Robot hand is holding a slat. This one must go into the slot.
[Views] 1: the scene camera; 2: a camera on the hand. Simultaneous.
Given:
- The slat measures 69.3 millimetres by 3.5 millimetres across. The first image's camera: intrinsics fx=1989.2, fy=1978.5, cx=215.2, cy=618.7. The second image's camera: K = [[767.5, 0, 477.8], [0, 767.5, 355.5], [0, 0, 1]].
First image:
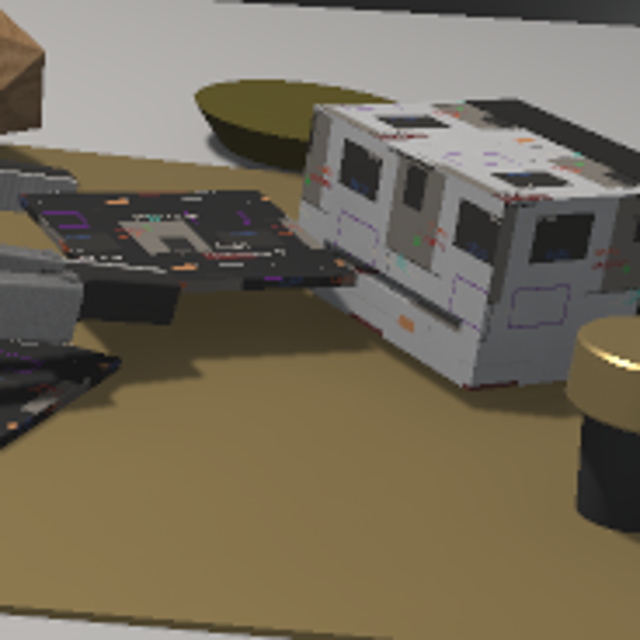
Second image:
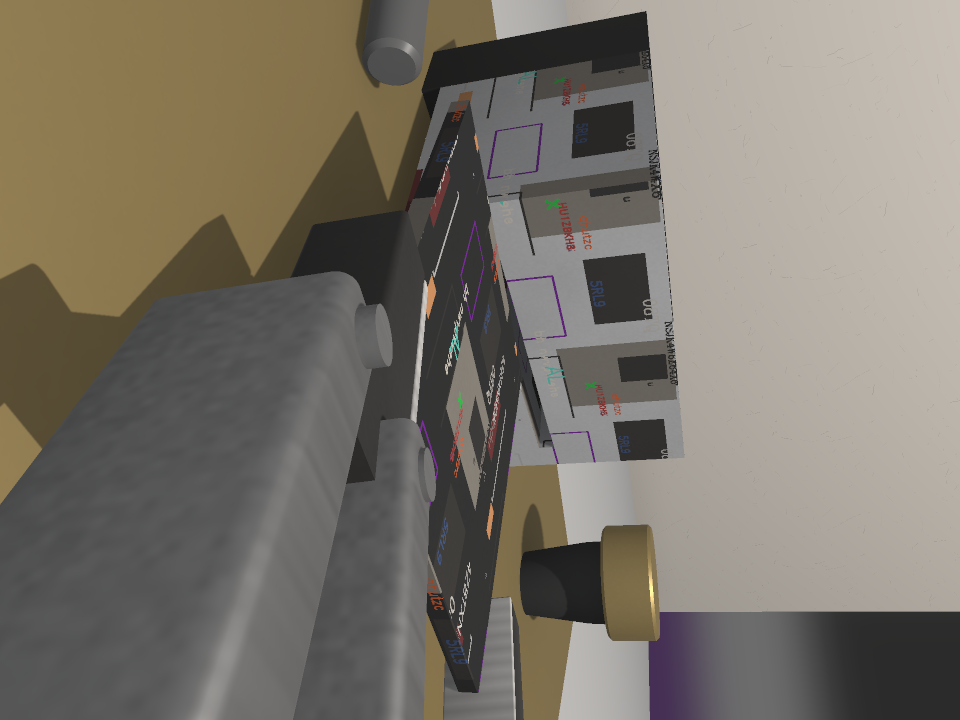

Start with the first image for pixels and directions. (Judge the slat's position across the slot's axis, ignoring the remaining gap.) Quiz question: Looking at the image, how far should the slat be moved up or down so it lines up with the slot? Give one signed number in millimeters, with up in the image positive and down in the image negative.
-16 mm
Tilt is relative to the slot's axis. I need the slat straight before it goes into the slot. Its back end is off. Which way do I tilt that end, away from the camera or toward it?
Toward the camera.
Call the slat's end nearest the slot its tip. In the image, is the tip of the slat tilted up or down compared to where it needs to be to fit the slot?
down
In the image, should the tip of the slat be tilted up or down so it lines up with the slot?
up
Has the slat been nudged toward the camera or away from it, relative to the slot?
Away from it
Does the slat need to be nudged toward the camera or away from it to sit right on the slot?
Toward it
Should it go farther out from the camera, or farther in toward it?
Farther in toward the camera, 36 mm.
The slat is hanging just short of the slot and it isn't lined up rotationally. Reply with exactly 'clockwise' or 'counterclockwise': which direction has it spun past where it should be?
clockwise
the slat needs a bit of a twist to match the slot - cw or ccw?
ccw
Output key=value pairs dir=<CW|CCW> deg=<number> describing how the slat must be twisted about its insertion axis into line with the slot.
dir=CCW deg=3
